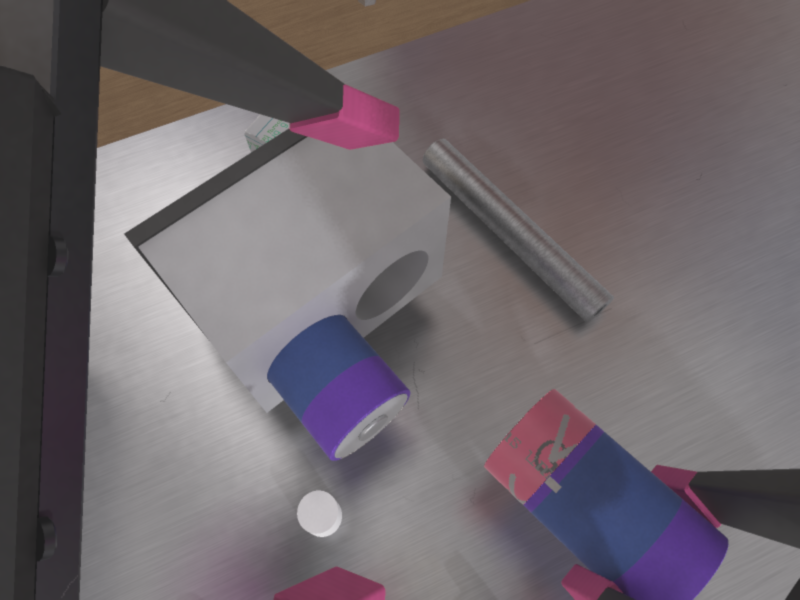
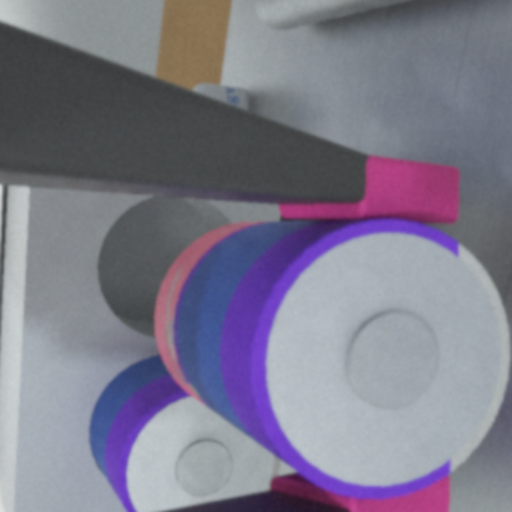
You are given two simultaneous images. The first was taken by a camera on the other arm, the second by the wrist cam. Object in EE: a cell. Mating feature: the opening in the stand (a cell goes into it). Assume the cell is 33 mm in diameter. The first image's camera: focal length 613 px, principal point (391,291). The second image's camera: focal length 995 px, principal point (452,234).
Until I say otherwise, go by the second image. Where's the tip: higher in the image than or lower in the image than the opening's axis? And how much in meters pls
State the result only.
lower, 0.002 m
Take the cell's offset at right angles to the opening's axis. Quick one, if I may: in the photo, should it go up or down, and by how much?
Up, 2 mm
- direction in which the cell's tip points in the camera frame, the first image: [-0.69, -0.62, 0.36]
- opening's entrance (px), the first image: (392,286)
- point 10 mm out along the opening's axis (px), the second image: (184,271)
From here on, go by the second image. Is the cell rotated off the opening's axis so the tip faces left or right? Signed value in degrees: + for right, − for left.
2
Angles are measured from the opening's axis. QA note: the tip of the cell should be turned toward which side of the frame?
Left
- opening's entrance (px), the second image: (174,266)
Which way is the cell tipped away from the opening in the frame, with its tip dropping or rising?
dropping
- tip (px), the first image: (518,427)
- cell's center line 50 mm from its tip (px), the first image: (654,551)
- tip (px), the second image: (252,317)
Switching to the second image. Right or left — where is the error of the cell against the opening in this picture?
Left
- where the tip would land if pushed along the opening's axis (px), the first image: (388,287)
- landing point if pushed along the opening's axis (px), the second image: (167,275)
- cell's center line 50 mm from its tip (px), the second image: (356,348)
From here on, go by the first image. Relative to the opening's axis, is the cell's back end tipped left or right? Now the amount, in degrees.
right, 4°
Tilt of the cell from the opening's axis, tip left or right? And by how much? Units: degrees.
left, 4°
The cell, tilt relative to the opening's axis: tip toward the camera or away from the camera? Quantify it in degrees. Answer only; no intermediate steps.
away, 1°
